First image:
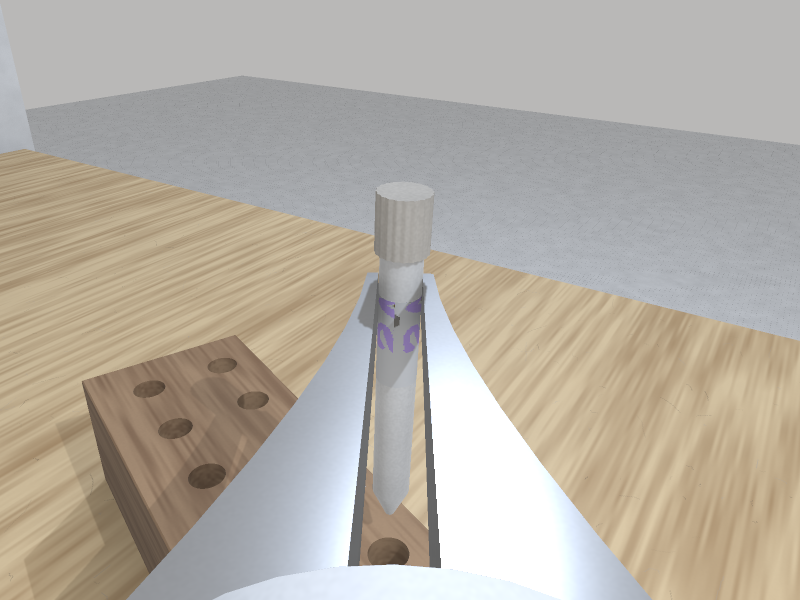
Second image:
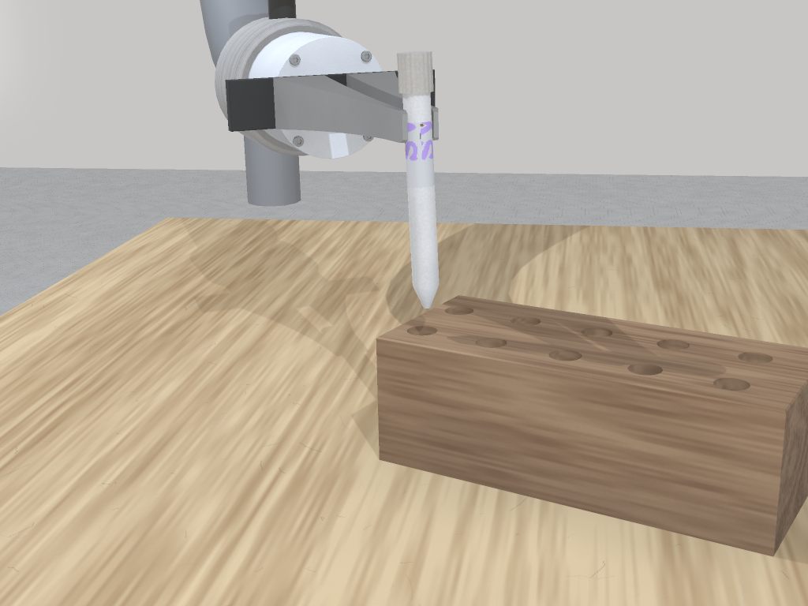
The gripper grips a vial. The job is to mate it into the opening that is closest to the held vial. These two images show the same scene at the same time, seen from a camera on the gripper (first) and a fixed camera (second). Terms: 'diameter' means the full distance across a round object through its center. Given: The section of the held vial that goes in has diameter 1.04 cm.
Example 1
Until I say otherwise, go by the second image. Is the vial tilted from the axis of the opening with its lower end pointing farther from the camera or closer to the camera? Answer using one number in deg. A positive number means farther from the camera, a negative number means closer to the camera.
-1

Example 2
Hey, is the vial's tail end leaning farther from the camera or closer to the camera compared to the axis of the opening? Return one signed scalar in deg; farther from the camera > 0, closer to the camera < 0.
+1

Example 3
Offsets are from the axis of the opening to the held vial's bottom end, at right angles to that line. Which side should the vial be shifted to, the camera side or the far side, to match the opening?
The far side, 5.1 mm.

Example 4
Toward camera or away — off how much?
5.1 mm toward the camera.

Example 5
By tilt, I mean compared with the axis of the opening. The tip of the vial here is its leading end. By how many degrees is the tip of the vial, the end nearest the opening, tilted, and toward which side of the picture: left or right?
2° to the right

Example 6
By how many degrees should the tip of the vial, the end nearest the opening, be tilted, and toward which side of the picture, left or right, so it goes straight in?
2° to the left

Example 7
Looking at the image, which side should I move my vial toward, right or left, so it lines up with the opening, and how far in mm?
Left, 2.0 mm

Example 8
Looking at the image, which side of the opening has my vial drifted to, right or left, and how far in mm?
Right, 2.0 mm
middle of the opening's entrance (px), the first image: [388, 553]
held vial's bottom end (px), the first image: [389, 511]
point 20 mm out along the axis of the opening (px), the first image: [389, 502]
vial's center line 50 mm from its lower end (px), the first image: [396, 370]
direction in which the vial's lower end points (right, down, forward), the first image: [-0.04, 0.88, 0.48]
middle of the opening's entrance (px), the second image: [422, 330]
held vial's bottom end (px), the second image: [427, 307]
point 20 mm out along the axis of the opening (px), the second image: [421, 282]
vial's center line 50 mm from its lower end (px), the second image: [420, 181]
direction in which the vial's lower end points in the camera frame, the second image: [0.05, 0.96, 0.27]
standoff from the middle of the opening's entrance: 11.2 mm
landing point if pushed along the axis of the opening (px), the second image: [427, 334]
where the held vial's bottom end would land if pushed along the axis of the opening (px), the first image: [389, 539]
